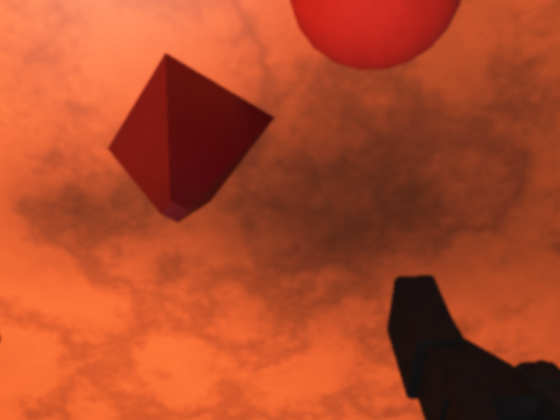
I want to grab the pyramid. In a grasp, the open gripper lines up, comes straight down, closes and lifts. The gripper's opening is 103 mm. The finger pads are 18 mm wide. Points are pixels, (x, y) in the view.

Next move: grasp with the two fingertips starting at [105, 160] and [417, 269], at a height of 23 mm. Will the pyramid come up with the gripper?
Yes
